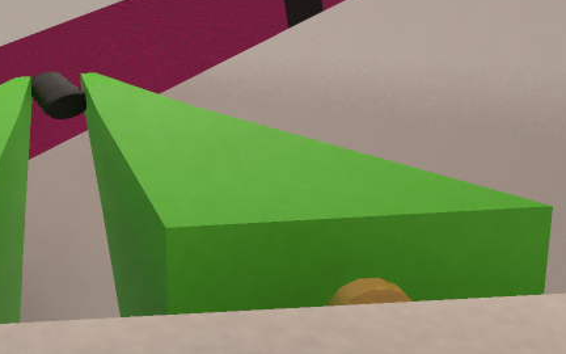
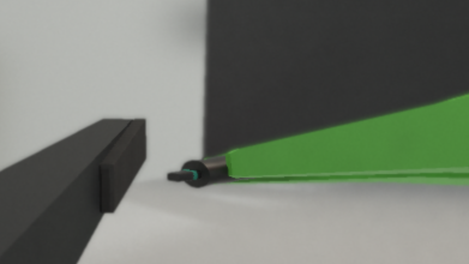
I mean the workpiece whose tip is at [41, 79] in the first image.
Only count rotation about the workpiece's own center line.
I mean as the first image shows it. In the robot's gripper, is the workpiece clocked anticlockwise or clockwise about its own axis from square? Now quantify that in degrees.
anticlockwise, 11°
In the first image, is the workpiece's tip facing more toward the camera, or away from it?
away
